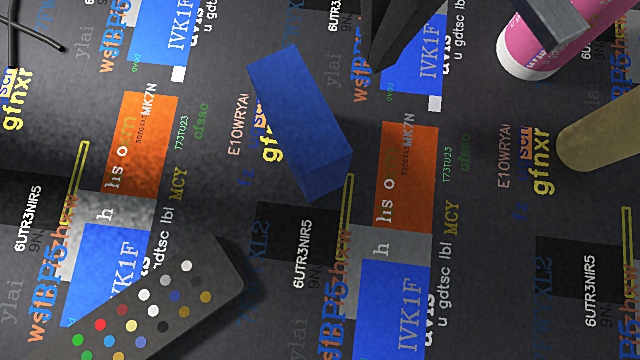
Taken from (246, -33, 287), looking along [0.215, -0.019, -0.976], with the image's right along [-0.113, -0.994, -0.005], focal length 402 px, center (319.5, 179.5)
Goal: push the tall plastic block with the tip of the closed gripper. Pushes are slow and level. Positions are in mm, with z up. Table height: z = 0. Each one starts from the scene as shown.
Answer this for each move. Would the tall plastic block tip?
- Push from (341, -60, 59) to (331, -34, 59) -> Yes.
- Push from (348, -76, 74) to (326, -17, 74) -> Yes.
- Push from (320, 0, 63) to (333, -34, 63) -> Yes.
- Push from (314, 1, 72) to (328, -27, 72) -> Yes.
